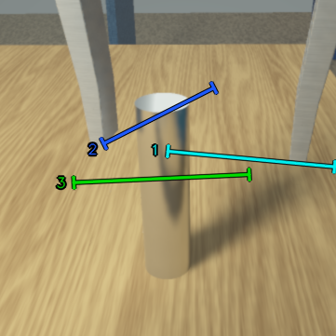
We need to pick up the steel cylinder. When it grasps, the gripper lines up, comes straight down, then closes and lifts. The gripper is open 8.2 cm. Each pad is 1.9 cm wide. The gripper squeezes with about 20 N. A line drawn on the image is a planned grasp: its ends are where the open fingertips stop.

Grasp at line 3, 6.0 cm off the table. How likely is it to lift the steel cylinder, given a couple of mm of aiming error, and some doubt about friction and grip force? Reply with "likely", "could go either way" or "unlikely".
likely
